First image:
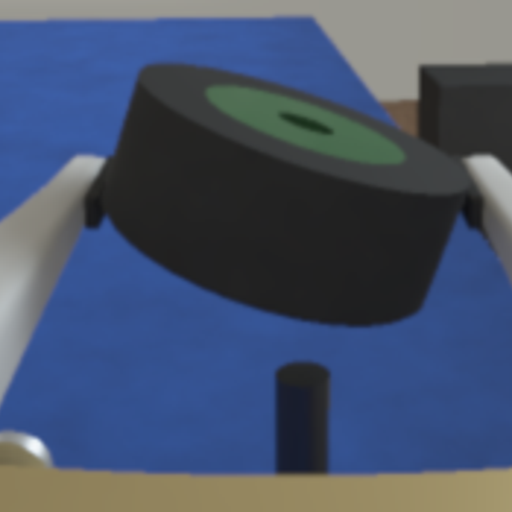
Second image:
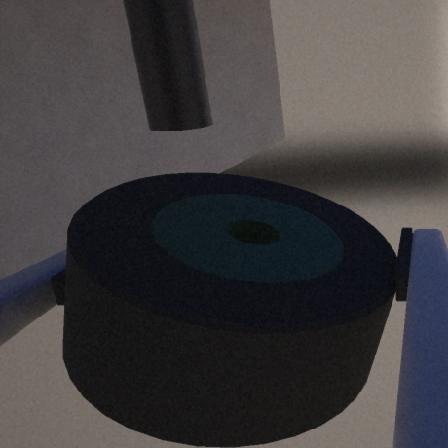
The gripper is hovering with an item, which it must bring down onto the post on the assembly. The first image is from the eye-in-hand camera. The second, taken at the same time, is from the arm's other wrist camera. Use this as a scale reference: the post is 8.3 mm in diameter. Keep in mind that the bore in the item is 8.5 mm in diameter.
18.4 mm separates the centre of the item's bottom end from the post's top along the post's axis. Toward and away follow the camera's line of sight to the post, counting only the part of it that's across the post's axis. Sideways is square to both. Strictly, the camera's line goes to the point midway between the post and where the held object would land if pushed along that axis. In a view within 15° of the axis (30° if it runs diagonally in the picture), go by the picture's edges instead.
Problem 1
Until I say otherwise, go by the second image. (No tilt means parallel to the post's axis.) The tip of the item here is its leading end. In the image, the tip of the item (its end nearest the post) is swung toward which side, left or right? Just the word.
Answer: right
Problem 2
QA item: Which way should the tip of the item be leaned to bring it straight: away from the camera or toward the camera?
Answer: The tip should be leaned 9° away from the camera.
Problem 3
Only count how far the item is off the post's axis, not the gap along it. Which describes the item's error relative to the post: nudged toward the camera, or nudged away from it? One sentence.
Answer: It's nudged away from the camera.
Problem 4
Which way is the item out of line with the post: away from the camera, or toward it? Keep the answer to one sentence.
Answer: It is out of line away from the camera.
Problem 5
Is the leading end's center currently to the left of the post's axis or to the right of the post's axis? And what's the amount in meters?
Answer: Right, 0.008 m
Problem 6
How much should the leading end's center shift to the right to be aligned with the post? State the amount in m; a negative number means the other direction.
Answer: -0.008
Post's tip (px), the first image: [302, 373]
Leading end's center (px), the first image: [263, 246]
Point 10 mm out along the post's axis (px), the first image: [303, 314]
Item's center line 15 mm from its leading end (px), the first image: [295, 153]
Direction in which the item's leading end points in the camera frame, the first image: [-0.31, 0.94, 0.12]
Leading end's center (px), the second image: [254, 232]
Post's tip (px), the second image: [182, 126]
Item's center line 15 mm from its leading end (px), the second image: [239, 307]
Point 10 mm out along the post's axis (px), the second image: [194, 193]
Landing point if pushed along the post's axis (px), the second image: [237, 118]
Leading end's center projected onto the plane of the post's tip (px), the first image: [264, 356]
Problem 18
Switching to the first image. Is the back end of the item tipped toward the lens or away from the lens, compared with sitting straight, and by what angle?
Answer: Away from the lens, 2°
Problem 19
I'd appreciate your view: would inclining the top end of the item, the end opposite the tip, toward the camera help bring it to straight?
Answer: Yes
